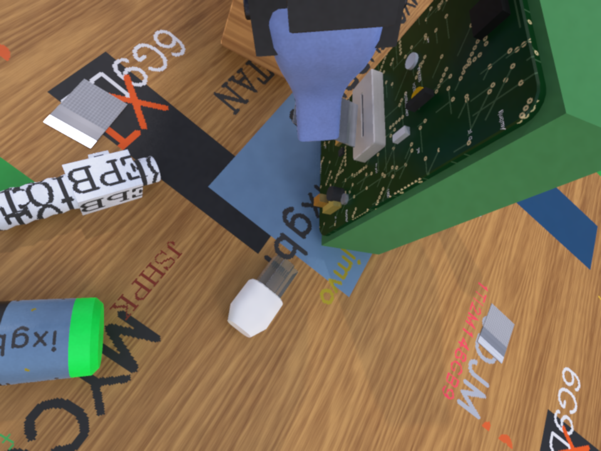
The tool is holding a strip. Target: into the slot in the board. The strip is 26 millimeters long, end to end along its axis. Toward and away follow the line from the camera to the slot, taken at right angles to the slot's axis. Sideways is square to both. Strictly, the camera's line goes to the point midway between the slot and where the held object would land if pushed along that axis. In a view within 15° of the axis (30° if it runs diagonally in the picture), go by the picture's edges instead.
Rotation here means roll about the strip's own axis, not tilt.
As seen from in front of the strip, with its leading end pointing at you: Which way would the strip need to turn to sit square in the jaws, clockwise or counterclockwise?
Clockwise

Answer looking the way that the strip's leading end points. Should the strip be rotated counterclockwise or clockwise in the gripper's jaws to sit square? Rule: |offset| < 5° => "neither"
Counterclockwise

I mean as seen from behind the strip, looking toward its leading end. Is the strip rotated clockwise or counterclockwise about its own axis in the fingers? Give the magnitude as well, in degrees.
15° clockwise
